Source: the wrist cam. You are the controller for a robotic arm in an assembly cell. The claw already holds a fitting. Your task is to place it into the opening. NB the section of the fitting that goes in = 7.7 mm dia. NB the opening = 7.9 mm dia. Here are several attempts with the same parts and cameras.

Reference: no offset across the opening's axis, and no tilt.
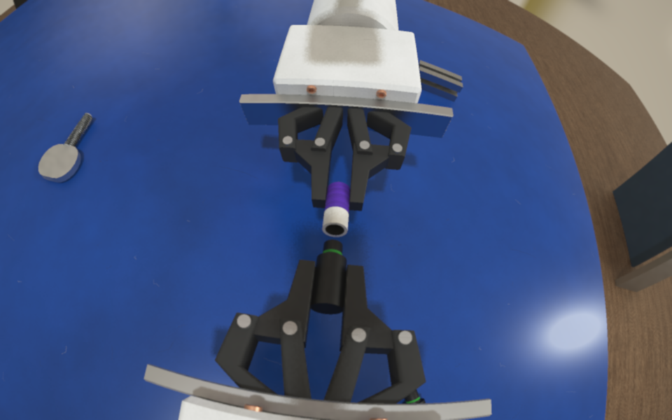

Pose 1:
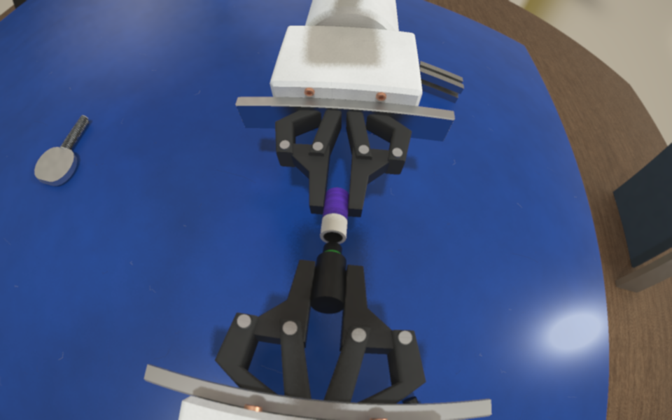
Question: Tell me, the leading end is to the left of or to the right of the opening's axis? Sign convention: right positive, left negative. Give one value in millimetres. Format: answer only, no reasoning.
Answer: 0
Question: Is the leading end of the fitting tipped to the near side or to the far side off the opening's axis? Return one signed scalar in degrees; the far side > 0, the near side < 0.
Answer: 11.0

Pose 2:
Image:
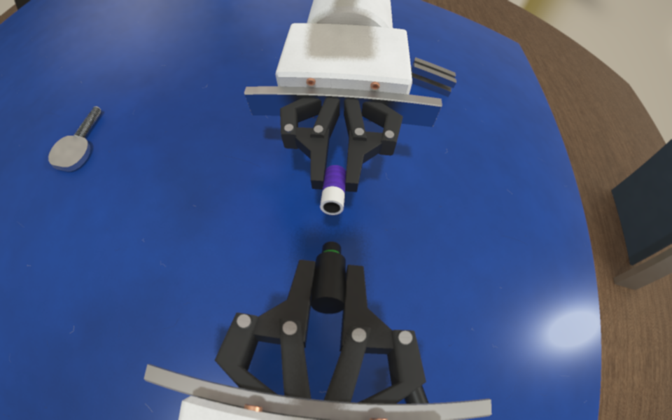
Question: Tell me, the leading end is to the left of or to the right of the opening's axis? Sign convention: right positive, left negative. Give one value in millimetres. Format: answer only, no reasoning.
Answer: 2
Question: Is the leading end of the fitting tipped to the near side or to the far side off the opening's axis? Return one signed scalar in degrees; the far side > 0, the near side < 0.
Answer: 10.2

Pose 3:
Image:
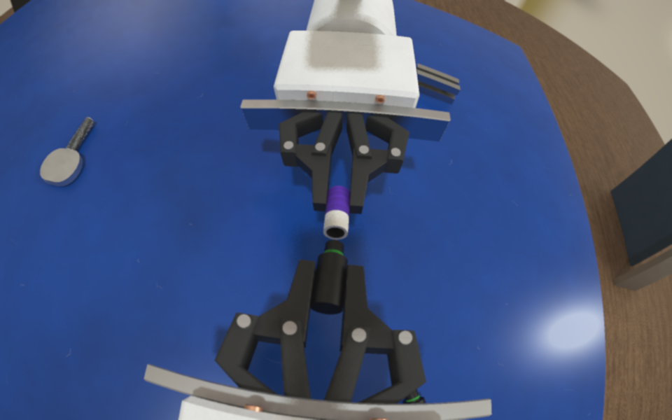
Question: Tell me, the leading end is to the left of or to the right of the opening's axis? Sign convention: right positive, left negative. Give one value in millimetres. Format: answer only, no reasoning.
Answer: 0
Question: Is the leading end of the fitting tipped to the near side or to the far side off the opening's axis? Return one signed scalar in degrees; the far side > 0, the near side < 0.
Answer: 0.8

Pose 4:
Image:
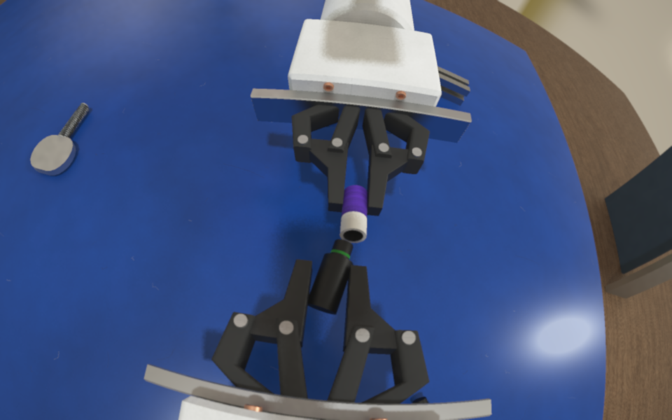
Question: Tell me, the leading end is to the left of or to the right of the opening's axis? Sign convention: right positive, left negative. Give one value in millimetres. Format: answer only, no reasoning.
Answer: -3
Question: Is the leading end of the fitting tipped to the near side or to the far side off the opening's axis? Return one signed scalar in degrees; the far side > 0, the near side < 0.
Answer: -11.1

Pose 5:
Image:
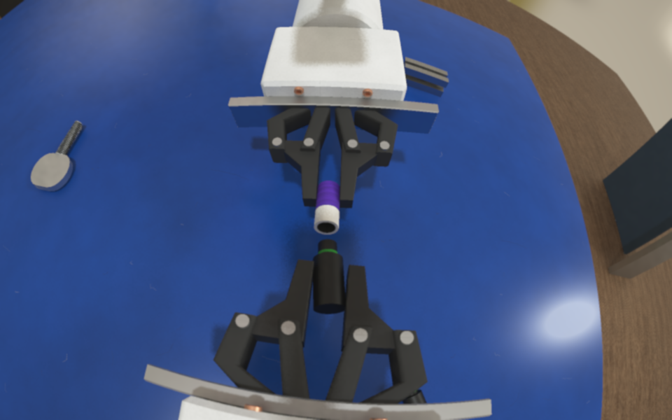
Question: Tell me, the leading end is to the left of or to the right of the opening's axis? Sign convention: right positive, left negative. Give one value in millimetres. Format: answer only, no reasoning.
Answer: 1
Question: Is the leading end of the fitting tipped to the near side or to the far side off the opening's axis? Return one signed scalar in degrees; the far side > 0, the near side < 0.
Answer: -0.4

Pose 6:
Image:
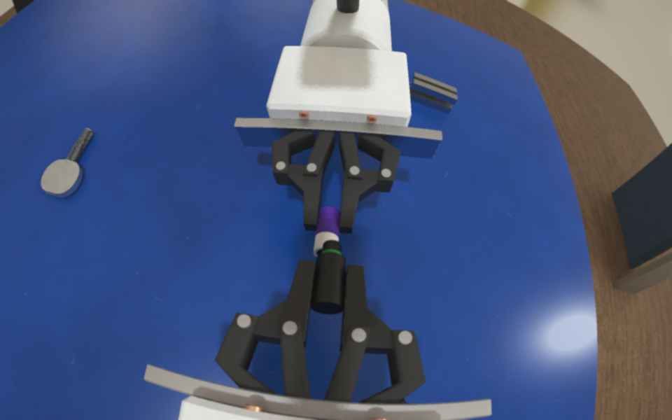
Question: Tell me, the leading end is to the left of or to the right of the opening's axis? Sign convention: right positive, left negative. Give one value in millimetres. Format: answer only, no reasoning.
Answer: 3
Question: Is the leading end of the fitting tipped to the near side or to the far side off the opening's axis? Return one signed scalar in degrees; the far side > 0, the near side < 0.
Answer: 1.9
